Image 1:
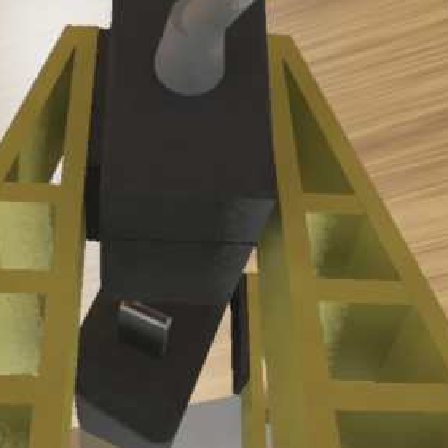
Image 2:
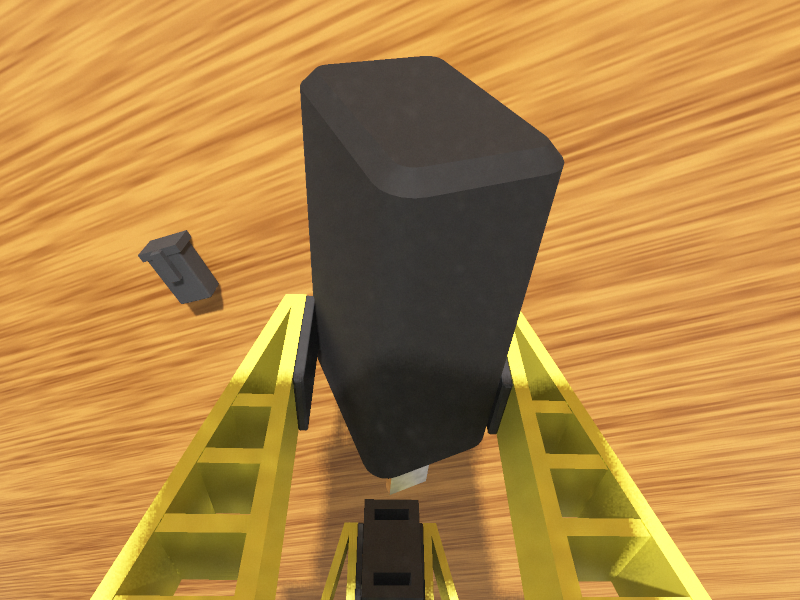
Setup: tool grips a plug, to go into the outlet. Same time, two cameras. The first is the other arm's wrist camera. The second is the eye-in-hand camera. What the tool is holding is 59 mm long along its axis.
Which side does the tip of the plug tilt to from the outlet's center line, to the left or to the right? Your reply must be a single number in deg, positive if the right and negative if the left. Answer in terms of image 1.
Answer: 0
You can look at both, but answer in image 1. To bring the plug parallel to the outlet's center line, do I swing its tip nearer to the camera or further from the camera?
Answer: nearer
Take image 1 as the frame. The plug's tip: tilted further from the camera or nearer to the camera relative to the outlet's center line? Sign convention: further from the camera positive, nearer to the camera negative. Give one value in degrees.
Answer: 2
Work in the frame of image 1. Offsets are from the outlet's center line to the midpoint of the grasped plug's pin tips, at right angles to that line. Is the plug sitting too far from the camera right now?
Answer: Yes
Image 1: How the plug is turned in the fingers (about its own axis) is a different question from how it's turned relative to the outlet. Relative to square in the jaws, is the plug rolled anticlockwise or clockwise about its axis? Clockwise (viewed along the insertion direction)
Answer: anticlockwise
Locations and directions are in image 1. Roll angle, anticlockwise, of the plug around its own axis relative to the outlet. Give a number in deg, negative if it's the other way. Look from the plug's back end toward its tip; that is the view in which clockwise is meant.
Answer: 23
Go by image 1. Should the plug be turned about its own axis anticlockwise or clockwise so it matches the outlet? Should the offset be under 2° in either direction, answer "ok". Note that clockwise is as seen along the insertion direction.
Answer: clockwise
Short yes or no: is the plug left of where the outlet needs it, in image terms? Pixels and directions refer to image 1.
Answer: No
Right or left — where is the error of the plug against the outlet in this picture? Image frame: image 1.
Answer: Right
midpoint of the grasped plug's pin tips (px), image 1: (167, 265)
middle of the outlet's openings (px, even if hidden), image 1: (166, 199)
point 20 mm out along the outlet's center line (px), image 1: (155, 265)
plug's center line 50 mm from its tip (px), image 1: (148, 364)
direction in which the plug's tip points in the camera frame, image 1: [0.08, -0.57, -0.82]
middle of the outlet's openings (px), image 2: (392, 545)
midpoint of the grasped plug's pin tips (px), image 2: (390, 452)
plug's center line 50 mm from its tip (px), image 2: (414, 189)
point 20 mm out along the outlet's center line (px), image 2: (398, 491)
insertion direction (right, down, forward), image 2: [-0.06, 0.76, 0.65]
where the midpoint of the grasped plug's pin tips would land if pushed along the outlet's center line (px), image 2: (383, 532)
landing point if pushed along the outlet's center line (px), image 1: (185, 175)
